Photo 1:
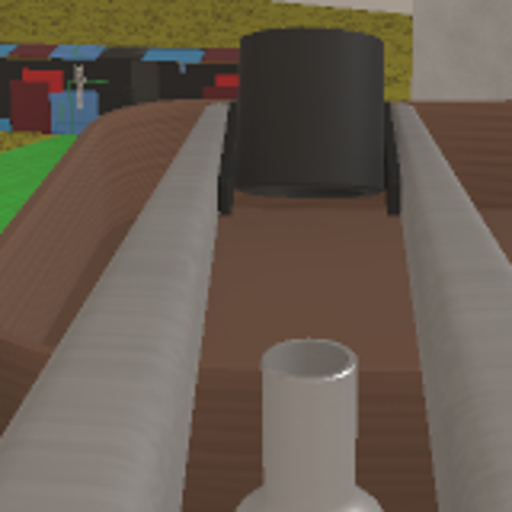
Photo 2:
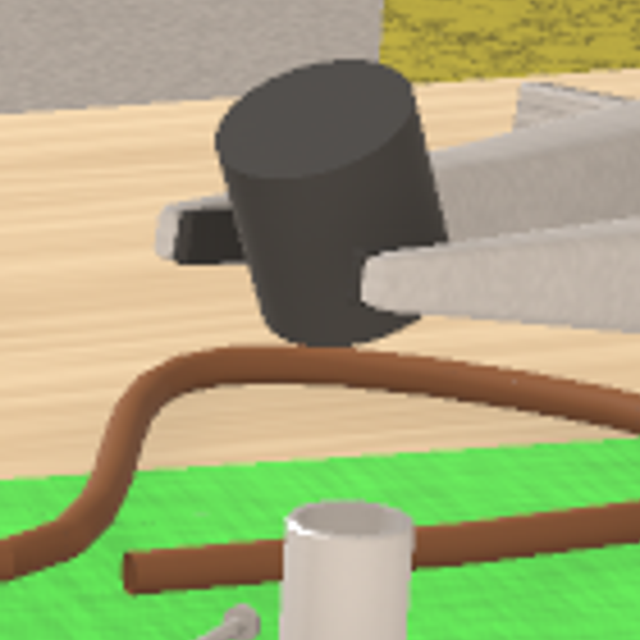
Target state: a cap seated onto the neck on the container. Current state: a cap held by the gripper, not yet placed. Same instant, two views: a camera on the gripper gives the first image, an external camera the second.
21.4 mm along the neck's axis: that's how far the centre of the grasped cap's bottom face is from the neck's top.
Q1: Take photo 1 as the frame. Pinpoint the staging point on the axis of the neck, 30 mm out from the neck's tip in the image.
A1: x=309, y=125
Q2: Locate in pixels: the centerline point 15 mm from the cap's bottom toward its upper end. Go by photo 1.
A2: x=311, y=67
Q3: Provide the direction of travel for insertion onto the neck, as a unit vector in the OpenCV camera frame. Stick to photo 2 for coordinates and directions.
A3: [0.00, 0.90, 0.44]
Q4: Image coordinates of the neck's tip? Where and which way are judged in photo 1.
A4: x=309, y=358
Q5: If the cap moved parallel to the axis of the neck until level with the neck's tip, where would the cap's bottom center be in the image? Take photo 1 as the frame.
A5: x=308, y=353
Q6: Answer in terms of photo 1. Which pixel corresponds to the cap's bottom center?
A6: x=308, y=192
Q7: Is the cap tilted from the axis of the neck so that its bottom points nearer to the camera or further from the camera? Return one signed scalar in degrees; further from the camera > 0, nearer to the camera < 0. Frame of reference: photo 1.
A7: -24.8
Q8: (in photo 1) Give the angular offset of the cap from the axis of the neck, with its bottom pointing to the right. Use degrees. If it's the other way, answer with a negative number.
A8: -1.2
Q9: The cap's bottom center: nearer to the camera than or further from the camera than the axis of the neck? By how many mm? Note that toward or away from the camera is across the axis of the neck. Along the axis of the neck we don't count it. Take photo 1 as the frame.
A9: further, 1 mm
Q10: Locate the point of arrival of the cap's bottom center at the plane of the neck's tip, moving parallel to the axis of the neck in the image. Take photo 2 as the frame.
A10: x=341, y=522
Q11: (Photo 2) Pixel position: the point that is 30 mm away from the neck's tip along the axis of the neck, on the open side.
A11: x=373, y=189
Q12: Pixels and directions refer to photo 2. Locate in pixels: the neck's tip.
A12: x=350, y=519
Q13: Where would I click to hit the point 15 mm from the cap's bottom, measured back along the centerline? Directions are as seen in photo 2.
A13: x=321, y=147
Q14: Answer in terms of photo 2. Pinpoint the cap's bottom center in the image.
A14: x=357, y=289
